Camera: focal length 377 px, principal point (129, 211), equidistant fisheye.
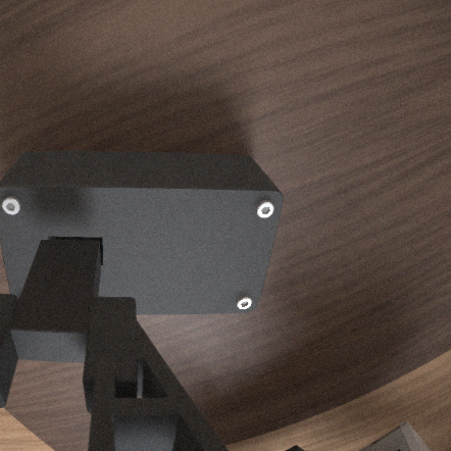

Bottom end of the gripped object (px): (71, 254)
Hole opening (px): (76, 251)
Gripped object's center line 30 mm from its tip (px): (51, 342)
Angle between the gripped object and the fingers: 0.2 degrees
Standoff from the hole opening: 8.4 mm
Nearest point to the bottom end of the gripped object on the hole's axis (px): (72, 269)
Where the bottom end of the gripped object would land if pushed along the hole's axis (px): (75, 237)
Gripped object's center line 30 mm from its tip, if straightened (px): (52, 342)
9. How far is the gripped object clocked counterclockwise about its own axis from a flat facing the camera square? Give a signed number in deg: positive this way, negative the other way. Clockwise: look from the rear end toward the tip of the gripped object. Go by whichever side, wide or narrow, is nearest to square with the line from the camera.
15.6
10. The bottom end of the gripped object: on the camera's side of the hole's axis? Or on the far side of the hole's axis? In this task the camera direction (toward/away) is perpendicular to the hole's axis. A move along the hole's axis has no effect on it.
Camera's side
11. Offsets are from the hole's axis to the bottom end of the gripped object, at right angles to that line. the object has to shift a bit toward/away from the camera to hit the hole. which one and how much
away, 4.5 mm
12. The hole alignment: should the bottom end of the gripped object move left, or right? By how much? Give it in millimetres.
Right, 0.9 mm
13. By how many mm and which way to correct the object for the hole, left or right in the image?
0.9 mm right
